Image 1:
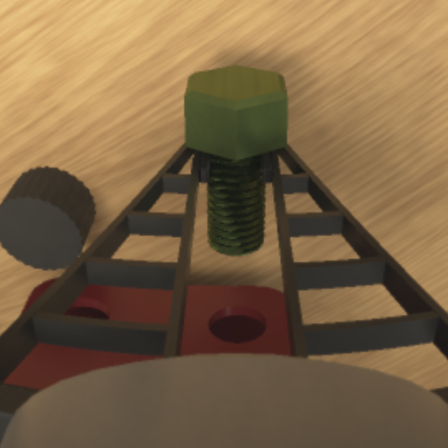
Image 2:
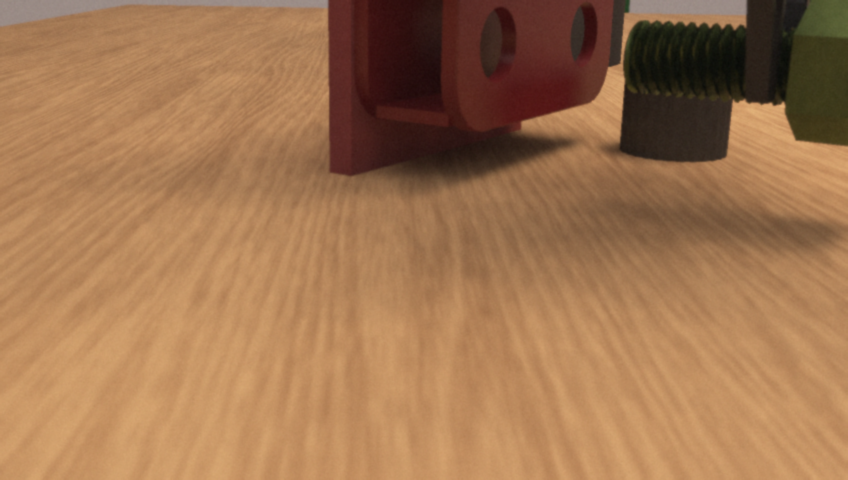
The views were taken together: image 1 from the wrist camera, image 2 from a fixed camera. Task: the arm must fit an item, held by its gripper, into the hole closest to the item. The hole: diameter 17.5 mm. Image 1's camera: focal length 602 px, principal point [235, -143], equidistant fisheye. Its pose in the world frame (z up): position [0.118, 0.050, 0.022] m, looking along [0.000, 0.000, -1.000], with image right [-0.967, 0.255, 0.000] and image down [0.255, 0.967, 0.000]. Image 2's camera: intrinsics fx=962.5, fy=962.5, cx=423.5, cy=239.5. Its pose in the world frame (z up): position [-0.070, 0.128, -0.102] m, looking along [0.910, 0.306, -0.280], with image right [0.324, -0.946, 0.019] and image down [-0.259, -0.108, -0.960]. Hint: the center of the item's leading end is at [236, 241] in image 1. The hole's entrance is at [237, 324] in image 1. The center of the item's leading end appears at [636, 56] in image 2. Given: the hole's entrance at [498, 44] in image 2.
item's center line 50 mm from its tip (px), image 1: [236, 82]
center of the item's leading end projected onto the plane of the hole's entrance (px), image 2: [499, 46]
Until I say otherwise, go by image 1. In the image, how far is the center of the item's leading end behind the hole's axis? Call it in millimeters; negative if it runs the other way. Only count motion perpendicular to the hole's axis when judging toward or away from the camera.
0.4
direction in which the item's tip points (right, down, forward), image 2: [-0.83, -0.17, 0.53]
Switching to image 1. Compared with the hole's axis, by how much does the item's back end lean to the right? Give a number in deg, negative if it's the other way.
0
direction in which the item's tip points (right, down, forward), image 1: [0.00, 1.00, 0.00]
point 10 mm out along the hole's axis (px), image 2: [536, 47]
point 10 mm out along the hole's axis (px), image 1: [237, 301]
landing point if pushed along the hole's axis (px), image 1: [236, 323]
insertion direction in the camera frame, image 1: [0.00, 1.00, 0.00]
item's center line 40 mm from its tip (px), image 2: [831, 70]
